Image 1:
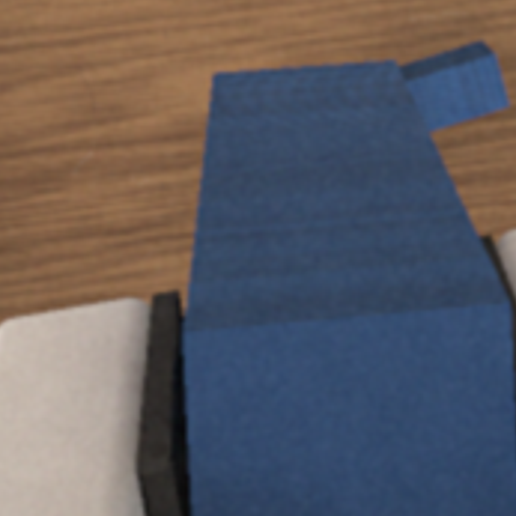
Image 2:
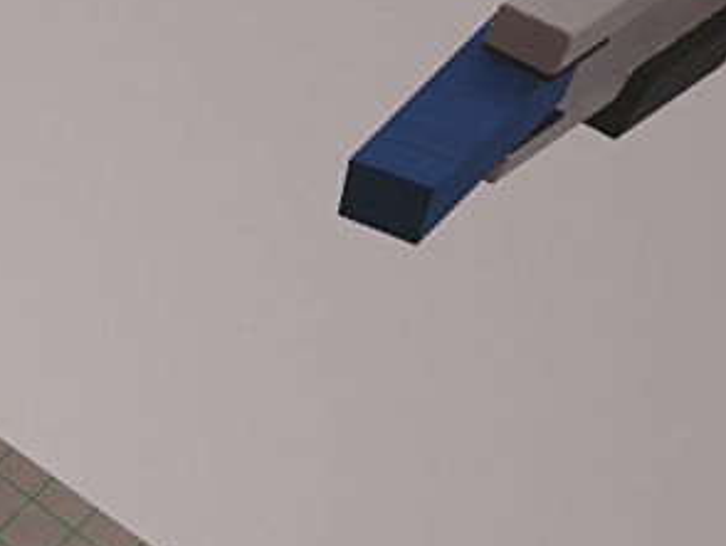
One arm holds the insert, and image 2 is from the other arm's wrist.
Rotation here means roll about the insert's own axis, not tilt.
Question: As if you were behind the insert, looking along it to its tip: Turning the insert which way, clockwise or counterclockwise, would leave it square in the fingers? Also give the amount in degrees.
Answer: Counterclockwise, 5°
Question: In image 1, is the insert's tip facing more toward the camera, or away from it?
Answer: Away
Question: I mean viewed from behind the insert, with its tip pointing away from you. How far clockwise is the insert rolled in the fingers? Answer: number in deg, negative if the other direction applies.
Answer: 5
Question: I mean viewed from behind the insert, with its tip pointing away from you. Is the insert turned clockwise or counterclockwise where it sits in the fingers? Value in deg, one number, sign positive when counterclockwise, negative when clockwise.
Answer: -5
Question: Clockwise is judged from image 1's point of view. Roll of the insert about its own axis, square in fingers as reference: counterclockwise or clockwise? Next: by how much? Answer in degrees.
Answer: Clockwise, 5°
